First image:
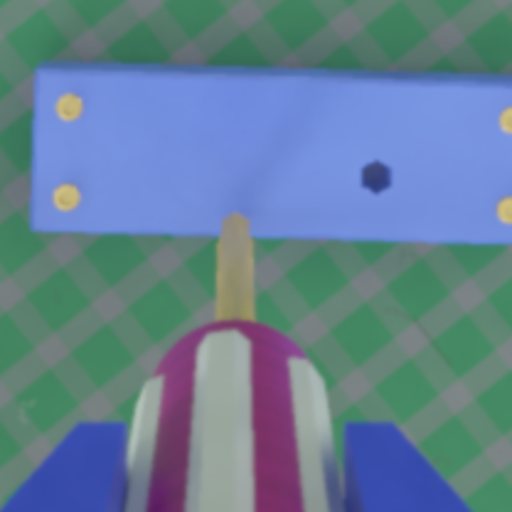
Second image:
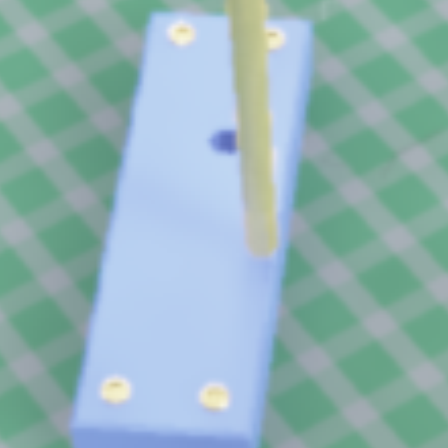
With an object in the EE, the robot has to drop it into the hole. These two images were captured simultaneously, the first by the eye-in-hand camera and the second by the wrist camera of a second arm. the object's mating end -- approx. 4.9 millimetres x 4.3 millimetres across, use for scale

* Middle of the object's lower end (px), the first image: (235, 227)
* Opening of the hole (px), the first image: (376, 177)
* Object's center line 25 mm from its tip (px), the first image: (235, 271)
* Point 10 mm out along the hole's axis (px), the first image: (382, 191)
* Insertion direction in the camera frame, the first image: [-0.01, 0.01, 1.00]
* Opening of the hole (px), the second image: (226, 141)
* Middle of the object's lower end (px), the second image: (262, 247)
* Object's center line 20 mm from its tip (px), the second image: (255, 151)
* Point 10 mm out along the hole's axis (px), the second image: (222, 93)
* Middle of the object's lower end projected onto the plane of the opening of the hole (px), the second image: (262, 256)
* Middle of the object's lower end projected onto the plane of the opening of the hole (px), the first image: (235, 224)
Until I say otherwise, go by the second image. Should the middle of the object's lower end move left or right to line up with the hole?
Left
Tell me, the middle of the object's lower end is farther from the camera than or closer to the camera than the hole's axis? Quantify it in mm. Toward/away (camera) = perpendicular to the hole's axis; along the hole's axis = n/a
22.3 mm closer
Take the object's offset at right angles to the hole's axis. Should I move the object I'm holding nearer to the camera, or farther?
I should move it farther.
